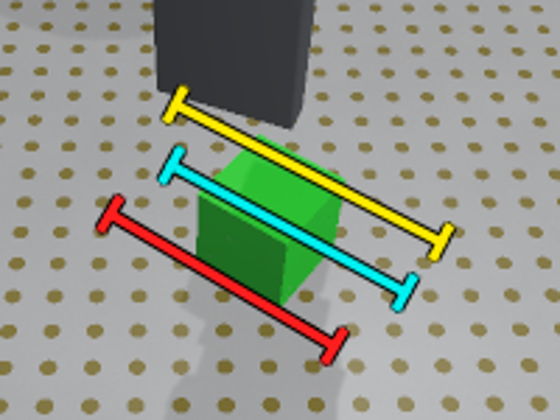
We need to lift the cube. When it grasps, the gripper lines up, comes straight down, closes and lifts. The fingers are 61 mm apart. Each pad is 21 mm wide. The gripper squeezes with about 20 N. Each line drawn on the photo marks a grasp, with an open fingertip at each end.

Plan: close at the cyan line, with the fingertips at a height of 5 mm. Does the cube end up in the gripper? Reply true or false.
true
